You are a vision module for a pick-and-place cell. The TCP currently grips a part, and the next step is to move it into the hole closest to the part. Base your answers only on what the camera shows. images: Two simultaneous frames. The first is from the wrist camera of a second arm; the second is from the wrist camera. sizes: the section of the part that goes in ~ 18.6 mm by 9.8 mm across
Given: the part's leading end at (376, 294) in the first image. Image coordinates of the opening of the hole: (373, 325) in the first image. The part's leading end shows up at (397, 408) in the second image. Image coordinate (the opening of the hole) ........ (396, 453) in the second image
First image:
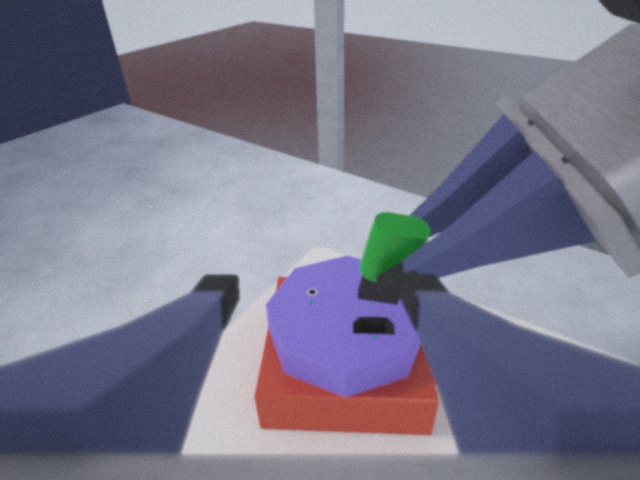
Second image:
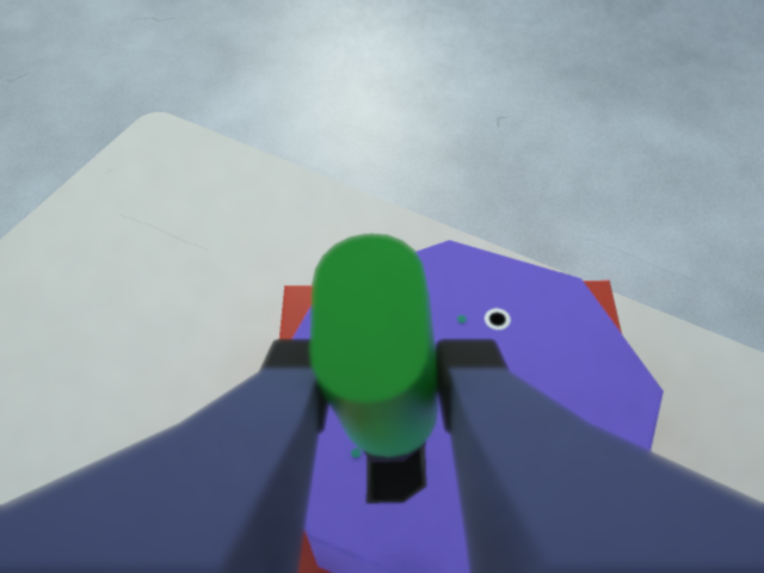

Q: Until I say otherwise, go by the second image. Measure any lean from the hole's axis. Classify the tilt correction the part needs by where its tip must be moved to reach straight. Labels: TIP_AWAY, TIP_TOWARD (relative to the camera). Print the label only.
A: TIP_TOWARD

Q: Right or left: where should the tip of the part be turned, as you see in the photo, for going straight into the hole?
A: left

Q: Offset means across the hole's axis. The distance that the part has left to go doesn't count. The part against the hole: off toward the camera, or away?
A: toward the camera

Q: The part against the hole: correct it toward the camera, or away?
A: away
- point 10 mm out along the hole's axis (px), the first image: (374, 310)
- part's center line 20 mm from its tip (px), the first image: (388, 264)
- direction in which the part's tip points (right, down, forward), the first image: [-0.16, 0.74, 0.65]
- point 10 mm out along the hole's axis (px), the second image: (395, 430)
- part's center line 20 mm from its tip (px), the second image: (385, 371)
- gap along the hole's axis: 20 mm
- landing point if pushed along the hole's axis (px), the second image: (398, 456)
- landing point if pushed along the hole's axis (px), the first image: (375, 324)
